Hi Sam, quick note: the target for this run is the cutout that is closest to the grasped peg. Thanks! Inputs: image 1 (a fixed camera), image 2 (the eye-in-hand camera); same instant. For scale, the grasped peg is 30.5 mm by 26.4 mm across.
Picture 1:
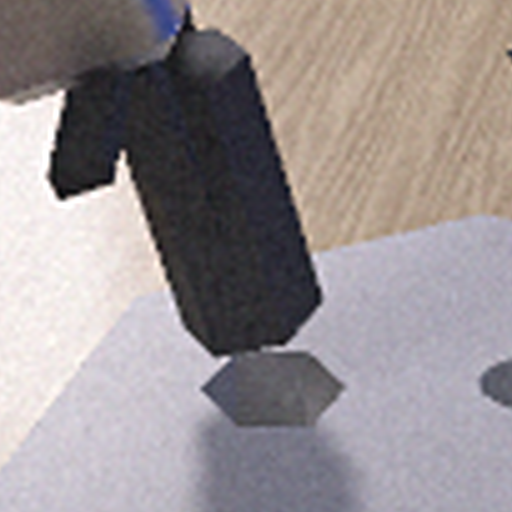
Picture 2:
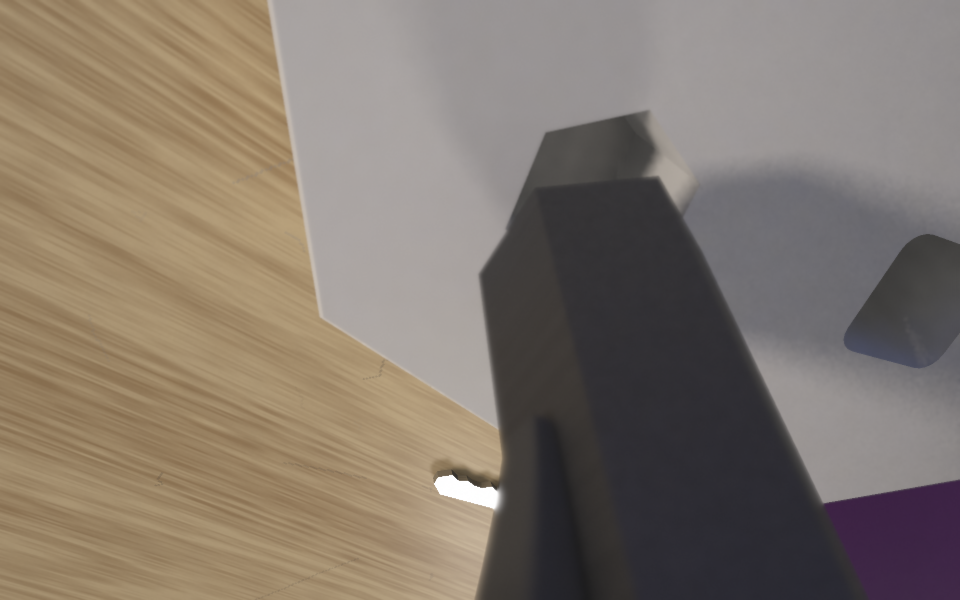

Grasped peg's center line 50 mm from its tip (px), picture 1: [187, 111]
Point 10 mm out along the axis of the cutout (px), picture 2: [627, 233]
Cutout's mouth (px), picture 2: [603, 206]
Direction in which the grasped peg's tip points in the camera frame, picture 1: [0.23, 0.78, 0.59]
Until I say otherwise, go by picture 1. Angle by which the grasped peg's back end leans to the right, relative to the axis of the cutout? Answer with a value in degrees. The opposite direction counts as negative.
-15
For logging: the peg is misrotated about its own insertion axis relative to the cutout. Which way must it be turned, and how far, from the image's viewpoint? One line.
counterclockwise 4 degrees
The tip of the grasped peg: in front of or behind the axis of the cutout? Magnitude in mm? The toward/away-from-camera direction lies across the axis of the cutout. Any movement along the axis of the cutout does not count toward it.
Behind, 5.7 mm
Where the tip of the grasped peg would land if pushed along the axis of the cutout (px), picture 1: [254, 372]
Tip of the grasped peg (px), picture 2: [590, 263]
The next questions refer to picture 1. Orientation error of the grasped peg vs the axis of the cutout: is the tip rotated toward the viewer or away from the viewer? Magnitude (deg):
0°
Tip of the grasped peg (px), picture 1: [253, 314]
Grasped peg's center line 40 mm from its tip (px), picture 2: [674, 538]
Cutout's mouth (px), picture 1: [273, 388]
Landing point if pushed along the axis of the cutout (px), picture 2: [560, 219]
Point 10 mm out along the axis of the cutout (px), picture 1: [273, 349]
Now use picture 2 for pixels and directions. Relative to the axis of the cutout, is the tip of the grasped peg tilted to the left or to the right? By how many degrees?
Right, 5°
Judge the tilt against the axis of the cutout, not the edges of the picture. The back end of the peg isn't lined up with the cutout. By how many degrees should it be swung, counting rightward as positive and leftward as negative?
+5°
